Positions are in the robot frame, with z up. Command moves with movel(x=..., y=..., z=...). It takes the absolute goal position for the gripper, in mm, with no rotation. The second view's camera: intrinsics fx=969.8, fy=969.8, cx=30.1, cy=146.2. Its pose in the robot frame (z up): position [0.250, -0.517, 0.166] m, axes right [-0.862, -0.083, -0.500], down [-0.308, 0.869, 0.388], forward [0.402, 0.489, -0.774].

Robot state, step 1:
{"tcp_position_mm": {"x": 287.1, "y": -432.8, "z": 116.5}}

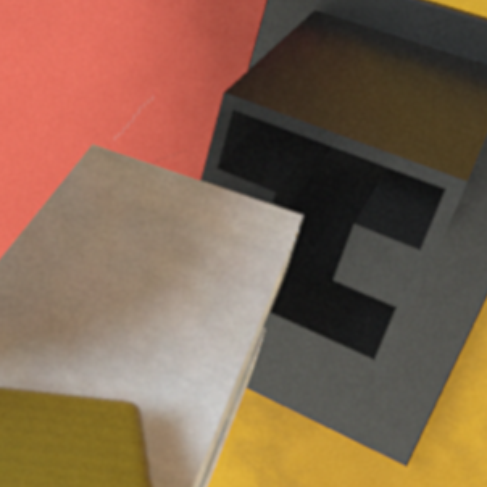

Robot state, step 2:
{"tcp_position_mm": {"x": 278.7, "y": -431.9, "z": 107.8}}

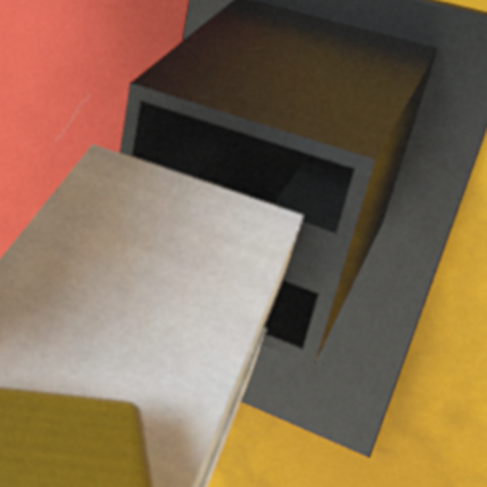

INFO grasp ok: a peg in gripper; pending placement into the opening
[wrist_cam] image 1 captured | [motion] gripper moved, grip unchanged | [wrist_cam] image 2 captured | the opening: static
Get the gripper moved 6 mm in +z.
movel(x=278.7, y=-431.9, z=113.8)
